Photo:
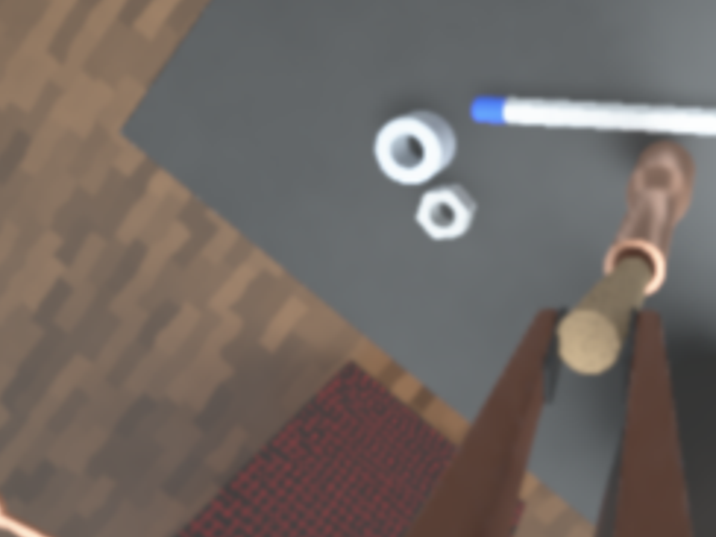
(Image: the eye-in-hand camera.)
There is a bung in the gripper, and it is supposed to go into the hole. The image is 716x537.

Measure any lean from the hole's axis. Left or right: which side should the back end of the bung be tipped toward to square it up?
Right
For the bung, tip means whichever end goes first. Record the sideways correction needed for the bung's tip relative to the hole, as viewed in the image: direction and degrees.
Left, 7°
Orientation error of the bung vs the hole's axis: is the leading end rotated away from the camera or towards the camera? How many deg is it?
Away, 4°
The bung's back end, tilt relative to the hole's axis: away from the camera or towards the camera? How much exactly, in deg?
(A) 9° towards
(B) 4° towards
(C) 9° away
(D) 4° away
B
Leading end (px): [633, 275]
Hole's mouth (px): [634, 267]
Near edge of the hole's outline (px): [641, 246]
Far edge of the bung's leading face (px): [627, 292]
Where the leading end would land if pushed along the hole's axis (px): [634, 271]
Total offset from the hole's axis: 1 mm
